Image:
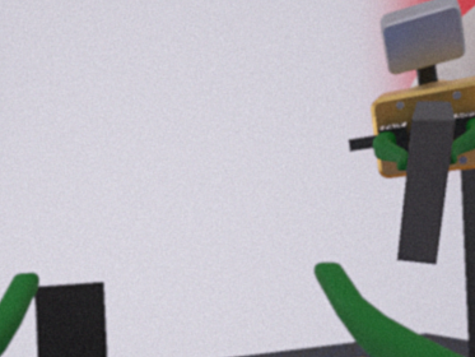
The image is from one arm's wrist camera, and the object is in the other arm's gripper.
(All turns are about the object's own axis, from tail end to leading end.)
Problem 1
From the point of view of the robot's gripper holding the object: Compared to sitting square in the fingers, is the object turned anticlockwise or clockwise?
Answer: Anticlockwise

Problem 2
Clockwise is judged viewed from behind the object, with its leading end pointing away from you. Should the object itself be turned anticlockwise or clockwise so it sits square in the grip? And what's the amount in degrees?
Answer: Clockwise, 11°
